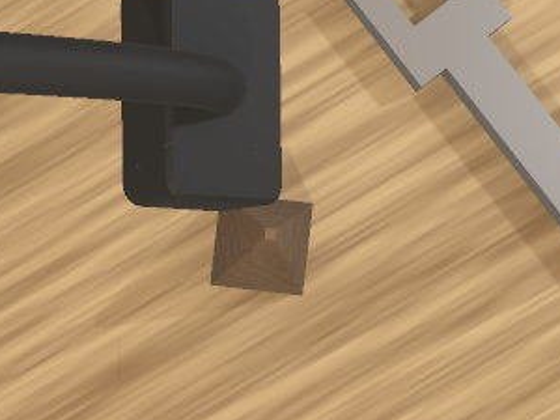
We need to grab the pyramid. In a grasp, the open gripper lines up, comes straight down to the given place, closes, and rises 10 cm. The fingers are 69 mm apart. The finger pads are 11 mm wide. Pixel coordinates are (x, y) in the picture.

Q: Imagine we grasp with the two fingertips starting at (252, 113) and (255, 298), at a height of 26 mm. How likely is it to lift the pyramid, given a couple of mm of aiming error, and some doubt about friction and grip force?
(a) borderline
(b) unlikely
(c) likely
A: c
